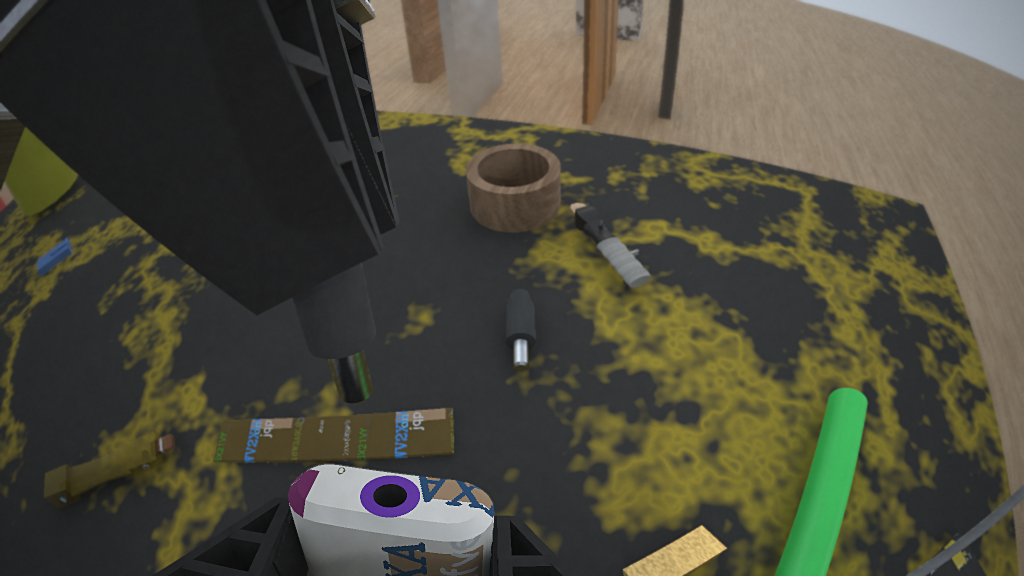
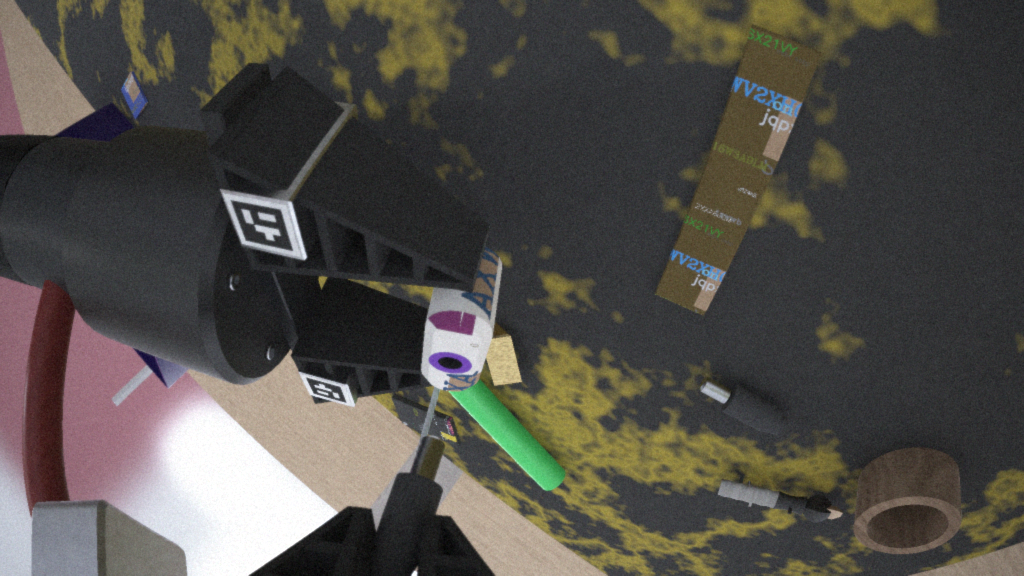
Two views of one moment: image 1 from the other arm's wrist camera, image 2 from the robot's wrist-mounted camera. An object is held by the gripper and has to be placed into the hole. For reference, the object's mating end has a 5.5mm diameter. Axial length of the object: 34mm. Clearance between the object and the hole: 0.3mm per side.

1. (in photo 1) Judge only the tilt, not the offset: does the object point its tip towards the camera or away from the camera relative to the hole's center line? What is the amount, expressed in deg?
away, 6°
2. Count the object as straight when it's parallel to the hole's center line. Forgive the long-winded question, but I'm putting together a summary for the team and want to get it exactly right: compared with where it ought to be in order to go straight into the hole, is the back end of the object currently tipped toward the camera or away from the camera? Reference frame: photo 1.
Toward
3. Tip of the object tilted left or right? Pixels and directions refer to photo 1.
Right
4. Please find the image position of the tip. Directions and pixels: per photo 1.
[357, 395]
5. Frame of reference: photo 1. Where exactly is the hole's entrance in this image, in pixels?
[390, 495]
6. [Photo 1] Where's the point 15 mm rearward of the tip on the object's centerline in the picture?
[335, 313]
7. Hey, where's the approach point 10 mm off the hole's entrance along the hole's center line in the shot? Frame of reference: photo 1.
[385, 453]
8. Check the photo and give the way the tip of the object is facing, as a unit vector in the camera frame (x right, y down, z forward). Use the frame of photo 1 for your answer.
[0.04, 0.86, 0.50]
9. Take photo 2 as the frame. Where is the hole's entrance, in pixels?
[450, 363]
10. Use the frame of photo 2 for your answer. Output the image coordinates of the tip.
[434, 439]
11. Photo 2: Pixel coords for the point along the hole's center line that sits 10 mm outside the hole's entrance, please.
[443, 399]
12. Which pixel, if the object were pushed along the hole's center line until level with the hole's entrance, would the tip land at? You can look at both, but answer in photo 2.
[449, 355]
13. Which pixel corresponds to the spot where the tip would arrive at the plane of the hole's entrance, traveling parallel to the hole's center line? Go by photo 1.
[369, 494]
